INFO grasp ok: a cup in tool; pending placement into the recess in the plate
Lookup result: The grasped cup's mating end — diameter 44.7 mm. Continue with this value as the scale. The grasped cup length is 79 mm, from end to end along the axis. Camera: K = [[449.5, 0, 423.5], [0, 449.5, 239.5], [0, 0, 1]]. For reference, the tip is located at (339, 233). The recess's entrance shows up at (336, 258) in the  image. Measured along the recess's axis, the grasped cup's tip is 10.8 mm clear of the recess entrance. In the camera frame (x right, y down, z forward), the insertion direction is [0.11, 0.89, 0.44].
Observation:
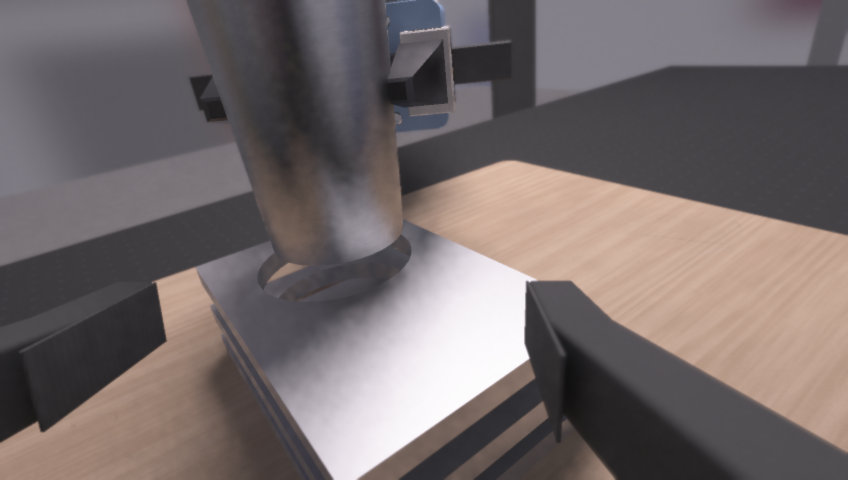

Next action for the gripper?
It's lined up and straight, so guide it straight in.
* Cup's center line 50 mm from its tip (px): (308, 82)
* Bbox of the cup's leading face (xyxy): [273, 208, 403, 265]
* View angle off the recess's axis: 64°
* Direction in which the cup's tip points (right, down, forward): [0.11, 0.89, 0.44]
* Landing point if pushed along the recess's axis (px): (345, 260)
